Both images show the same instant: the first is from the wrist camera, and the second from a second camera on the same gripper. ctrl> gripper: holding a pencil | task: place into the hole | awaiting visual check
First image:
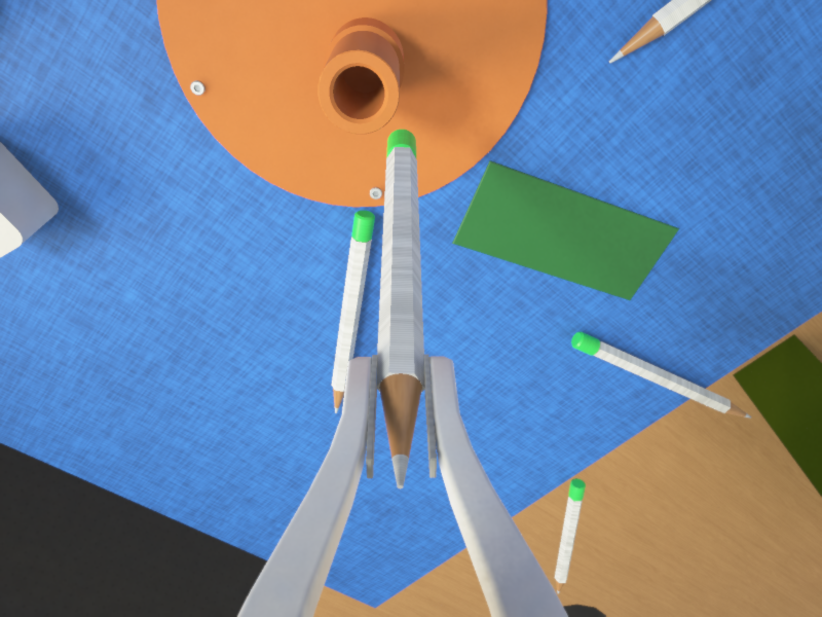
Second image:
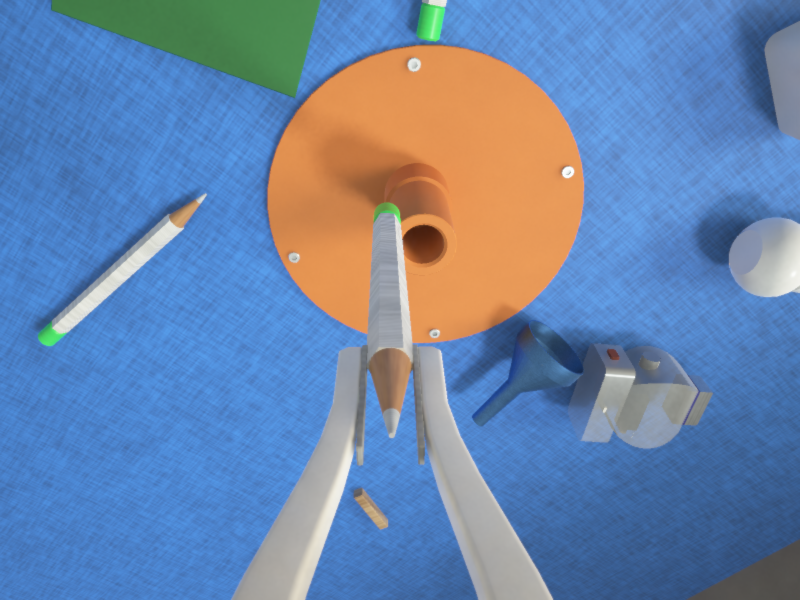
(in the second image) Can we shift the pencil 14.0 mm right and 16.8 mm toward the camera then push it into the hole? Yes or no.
No. That move goes the wrong way. Swing the pencil's tail end 7° away from the camera, pivoting on its leading end. Move the pencil 14.0 mm right and 16.8 mm away from the camera. Then guide it straight in.
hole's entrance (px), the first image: (358, 94)
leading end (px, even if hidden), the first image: (401, 141)
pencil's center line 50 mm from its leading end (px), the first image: (401, 215)
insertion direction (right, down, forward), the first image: [-0.01, -0.55, 0.83]
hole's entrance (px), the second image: (422, 245)
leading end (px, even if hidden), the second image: (386, 214)
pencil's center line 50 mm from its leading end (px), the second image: (387, 257)
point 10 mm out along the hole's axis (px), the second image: (424, 256)
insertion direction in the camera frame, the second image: [-0.01, -0.51, 0.86]
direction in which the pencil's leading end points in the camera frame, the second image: [-0.02, -0.40, 0.91]
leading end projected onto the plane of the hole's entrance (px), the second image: (386, 211)
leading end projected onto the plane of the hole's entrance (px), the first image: (401, 138)
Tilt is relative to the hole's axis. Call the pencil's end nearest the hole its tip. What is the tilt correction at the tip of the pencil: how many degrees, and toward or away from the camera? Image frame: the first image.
7° away from the camera
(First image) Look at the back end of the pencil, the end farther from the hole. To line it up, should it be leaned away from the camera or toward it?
Toward it
